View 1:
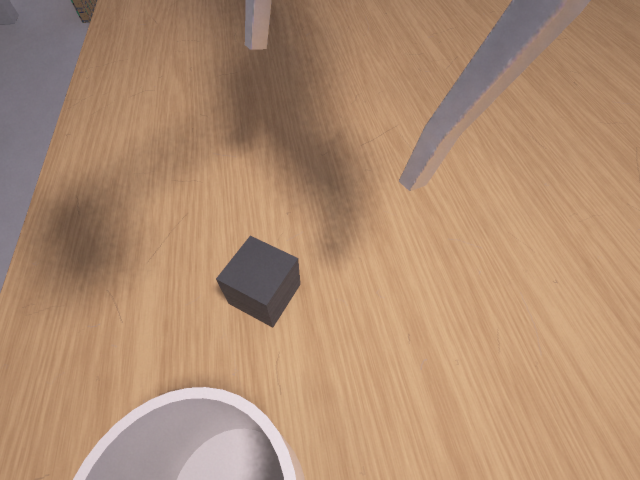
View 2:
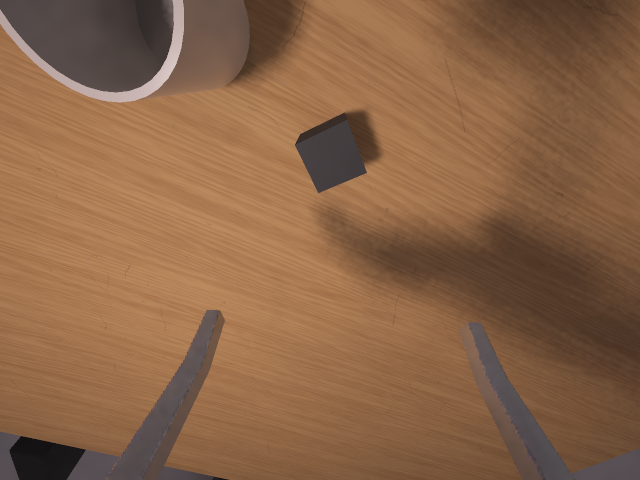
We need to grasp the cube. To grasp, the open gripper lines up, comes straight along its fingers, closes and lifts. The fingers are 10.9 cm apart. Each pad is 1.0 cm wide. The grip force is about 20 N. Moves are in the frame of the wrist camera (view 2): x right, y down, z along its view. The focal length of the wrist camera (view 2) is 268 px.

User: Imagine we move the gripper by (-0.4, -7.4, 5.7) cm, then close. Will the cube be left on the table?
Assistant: Yes.
